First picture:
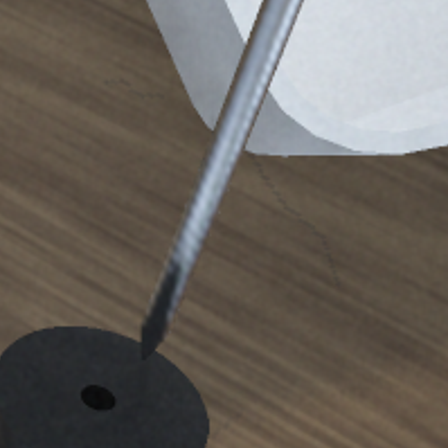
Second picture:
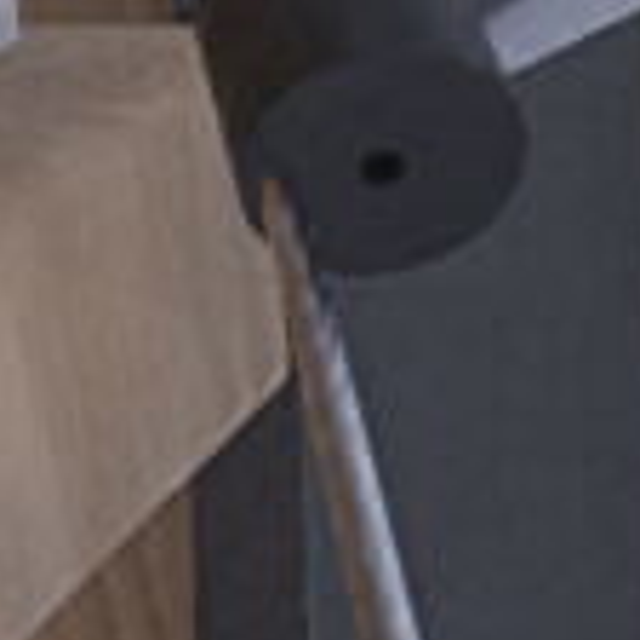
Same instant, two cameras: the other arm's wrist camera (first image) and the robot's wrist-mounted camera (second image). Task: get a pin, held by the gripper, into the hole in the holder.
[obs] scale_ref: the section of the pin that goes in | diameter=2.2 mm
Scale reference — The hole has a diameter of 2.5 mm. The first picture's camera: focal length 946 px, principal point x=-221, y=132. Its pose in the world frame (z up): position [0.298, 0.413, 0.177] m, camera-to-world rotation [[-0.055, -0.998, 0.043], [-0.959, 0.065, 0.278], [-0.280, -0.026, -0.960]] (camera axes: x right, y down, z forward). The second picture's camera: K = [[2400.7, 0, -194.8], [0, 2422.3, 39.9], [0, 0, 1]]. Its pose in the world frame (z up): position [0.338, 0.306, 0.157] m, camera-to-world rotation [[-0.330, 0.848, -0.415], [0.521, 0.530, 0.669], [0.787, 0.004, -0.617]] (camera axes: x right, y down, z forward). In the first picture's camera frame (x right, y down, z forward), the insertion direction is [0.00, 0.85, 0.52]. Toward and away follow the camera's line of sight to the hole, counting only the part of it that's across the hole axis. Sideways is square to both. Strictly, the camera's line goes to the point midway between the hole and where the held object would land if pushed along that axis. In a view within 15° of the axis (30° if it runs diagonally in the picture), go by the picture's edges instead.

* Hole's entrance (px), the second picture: x=382, y=167
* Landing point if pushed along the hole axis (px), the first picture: x=143, y=360

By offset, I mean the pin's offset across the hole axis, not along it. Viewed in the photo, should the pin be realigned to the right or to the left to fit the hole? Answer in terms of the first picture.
Left
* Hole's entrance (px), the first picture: x=98, y=397
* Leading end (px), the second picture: x=272, y=163
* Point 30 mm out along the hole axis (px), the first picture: x=189, y=30
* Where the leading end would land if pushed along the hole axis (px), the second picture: x=271, y=161
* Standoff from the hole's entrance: 0.2 mm

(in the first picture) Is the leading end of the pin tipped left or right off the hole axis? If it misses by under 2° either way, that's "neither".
Left

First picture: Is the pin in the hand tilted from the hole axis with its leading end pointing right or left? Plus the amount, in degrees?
Left, 4.2°
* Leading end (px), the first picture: x=143, y=358
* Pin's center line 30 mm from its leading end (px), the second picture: x=376, y=584
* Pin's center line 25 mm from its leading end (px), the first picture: x=253, y=76
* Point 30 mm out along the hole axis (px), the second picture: x=538, y=616

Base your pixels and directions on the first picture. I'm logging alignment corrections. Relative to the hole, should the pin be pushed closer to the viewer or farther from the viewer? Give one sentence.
It should be pushed closer to the viewer.

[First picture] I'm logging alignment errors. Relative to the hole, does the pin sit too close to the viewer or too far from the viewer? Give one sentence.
It sits too far from the viewer.

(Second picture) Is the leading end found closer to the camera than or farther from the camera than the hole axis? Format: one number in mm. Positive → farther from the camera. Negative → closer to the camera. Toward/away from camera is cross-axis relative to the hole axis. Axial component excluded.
-2.7

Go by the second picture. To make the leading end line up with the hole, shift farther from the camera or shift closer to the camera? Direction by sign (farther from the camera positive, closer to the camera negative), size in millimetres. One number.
+2.7
